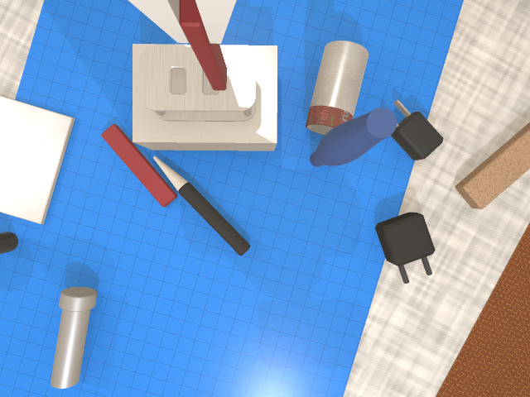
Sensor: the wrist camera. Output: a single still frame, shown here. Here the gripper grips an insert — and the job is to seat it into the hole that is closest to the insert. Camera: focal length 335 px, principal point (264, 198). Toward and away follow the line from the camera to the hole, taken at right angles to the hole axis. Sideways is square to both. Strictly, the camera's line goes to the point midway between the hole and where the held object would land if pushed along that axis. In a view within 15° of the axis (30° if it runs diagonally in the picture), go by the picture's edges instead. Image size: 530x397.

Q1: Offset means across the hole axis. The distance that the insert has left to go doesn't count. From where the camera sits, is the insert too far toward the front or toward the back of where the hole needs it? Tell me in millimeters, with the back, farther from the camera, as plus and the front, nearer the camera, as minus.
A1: -3.2 mm
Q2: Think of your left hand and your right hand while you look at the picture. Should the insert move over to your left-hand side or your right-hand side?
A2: It should move over to the left-hand side.
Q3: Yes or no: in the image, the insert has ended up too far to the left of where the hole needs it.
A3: No
